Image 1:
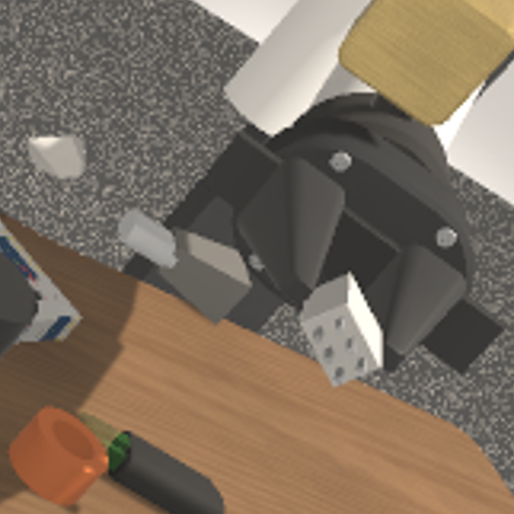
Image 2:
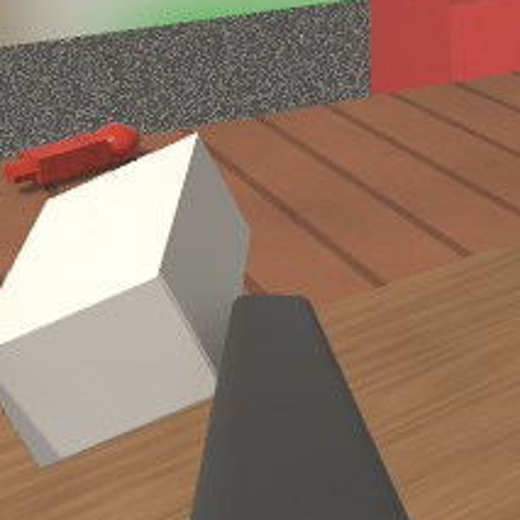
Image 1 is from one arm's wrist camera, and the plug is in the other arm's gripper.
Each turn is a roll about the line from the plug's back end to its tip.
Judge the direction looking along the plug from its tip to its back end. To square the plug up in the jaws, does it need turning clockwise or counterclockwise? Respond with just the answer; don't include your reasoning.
counterclockwise
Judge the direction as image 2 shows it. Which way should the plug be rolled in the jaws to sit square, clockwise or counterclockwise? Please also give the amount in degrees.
26° clockwise
